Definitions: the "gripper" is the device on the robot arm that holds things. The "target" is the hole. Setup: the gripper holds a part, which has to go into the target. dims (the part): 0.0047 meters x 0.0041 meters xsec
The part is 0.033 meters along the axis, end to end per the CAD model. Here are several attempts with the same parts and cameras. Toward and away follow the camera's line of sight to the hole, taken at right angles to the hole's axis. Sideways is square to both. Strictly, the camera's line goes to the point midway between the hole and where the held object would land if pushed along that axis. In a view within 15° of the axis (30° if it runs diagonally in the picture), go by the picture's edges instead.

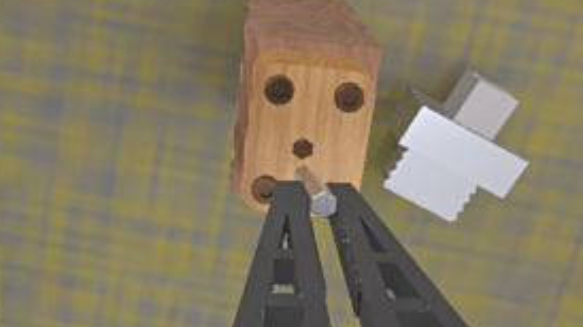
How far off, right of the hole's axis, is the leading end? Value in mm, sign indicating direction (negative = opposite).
-0.7

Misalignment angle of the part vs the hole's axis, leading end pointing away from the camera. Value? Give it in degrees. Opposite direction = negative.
13

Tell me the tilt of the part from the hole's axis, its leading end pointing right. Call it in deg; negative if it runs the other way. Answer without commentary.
-4

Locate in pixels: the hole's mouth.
[302, 148]

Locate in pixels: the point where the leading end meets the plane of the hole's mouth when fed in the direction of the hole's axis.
[301, 162]

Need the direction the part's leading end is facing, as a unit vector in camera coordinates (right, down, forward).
[0.01, -0.07, 1.00]

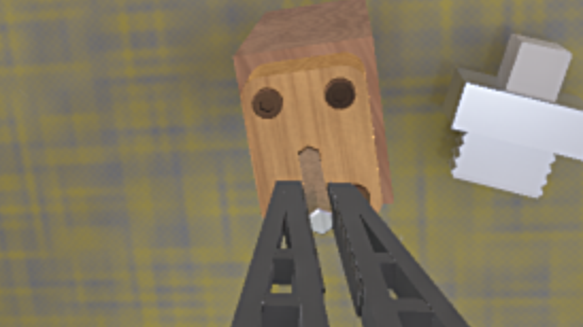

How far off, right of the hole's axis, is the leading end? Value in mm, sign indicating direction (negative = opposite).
0.0

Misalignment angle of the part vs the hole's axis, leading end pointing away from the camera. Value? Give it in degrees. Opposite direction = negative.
1

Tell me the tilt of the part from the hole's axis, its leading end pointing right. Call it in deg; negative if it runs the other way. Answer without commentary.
-6

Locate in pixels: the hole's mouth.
[309, 156]

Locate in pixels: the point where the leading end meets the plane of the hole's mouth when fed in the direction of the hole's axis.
[309, 156]

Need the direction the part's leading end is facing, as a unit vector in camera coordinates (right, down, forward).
[0.05, -0.26, 0.96]

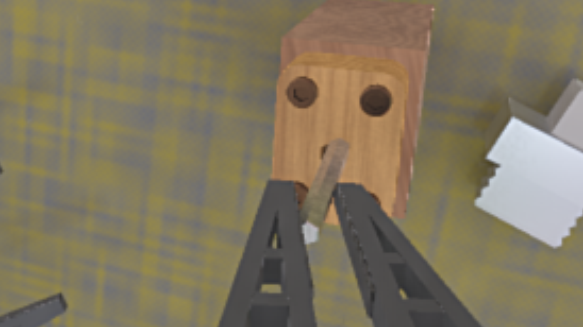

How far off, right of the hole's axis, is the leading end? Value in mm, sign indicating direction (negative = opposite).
1.0

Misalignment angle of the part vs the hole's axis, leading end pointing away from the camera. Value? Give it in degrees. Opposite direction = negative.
-8

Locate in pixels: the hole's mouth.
[330, 154]

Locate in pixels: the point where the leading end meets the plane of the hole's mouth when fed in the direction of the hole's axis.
[340, 145]

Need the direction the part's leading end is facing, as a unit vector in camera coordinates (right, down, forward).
[0.30, -0.40, 0.86]

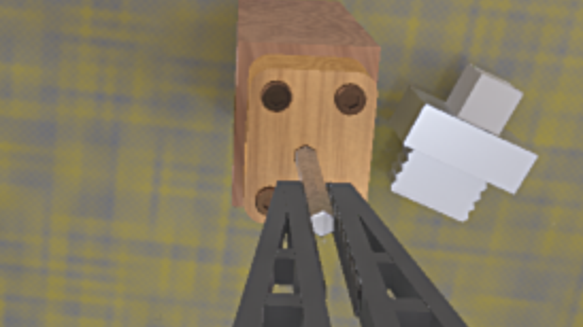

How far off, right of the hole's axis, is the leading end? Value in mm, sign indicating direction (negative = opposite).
0.0

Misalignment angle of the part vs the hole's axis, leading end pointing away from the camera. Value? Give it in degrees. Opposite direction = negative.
0

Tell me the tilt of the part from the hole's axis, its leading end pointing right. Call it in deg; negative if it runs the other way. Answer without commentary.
0

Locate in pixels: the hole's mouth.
[305, 155]

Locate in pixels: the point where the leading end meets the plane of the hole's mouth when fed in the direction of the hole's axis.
[305, 155]

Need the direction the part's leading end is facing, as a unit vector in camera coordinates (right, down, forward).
[0.02, -0.29, 0.96]

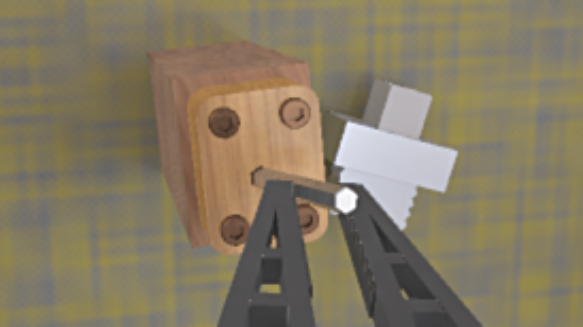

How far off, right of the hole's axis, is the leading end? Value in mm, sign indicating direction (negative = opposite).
0.0

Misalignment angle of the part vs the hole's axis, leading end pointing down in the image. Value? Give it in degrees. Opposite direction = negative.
7

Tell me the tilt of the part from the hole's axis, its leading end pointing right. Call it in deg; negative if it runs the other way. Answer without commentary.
-12

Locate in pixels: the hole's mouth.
[261, 177]

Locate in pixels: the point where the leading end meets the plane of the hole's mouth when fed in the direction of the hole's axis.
[261, 177]

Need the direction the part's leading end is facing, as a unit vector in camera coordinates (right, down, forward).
[-0.37, -0.03, 0.93]

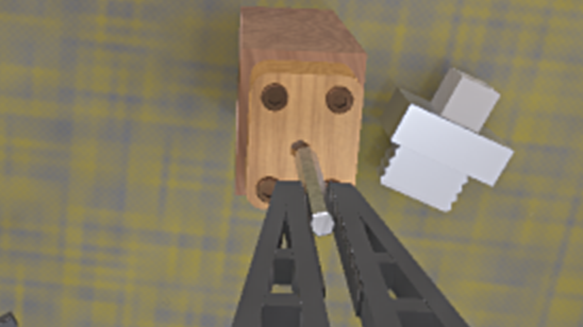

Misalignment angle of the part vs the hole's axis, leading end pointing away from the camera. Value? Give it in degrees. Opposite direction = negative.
0

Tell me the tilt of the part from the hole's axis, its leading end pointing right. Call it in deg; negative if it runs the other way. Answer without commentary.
0

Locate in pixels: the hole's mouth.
[300, 149]

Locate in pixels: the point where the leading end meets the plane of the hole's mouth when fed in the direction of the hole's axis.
[297, 126]

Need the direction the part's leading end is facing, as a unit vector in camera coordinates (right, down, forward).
[0.02, -0.29, 0.96]

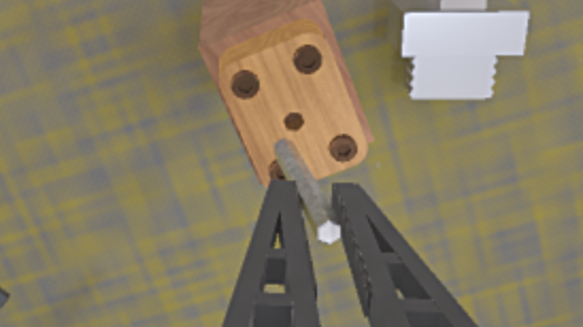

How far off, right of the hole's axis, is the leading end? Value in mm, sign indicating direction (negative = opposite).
-3.5

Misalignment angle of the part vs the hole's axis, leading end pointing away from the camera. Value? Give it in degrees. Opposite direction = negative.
-5

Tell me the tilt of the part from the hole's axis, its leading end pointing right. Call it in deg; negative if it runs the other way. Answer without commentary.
-8

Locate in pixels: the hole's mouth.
[293, 121]

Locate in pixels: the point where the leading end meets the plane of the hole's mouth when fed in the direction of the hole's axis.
[277, 118]

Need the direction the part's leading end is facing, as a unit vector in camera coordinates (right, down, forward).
[-0.16, -0.39, 0.90]

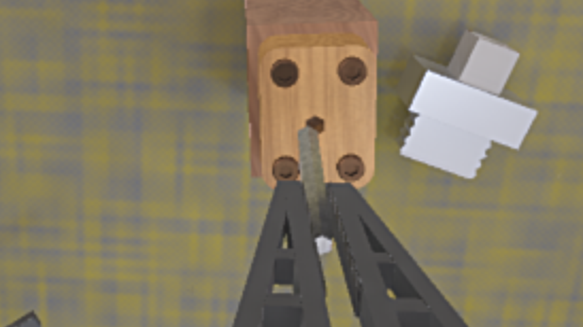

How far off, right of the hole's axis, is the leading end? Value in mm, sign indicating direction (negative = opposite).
-2.2

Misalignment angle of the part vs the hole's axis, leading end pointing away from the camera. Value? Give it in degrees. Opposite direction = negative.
-13

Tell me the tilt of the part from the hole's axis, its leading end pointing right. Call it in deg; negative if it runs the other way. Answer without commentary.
4

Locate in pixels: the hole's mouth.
[314, 125]

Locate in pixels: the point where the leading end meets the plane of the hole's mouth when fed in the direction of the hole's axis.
[300, 110]

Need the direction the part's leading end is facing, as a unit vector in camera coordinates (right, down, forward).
[0.02, -0.54, 0.84]
